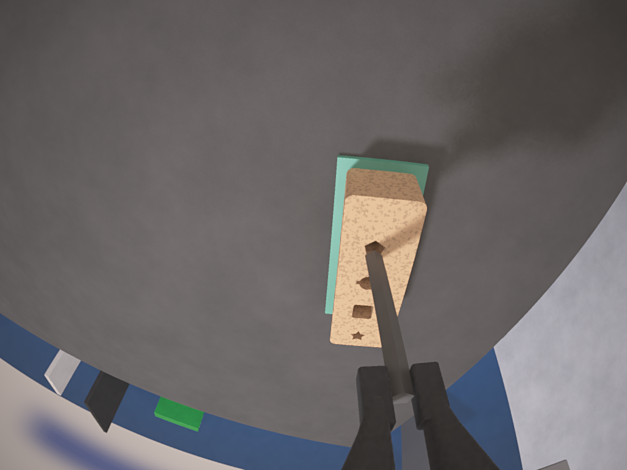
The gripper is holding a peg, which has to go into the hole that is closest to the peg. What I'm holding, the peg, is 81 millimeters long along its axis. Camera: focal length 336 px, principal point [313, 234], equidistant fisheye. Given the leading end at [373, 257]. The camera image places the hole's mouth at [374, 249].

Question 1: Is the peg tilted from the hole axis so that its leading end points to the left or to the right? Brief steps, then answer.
Leading end at [373, 257]
50 mm back along its center line: [389, 333]
If it were straight, that would be at [376, 333]
The difference has a component of 12.9 px to the right
At about 2.43 px/mm, that's 12.9 / 2.43 = 5.3 mm
Its back end leans asin(5.3 / 50) = 6° that way, so its leading end points to the left
So: Left
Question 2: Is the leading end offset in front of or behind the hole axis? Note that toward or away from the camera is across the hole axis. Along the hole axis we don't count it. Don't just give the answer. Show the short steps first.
Leading end at [373, 257], hole at [374, 249]
Gap along the axis ≈ 2.1 mm
Pushed straight in, it lands at [373, 255]
Its miss has a component of 5.6 px away from the viewer
Scale that way ≈ 1.52 px/mm
Offset = 5.6 / 1.52 = 3.7 mm
So: Behind
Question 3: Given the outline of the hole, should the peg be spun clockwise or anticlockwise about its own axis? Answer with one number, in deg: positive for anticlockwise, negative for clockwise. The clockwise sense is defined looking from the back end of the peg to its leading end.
-2
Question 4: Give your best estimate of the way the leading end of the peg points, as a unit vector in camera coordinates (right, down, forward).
[0.00, -0.57, 0.82]
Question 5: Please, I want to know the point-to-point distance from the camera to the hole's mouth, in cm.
17.5 cm
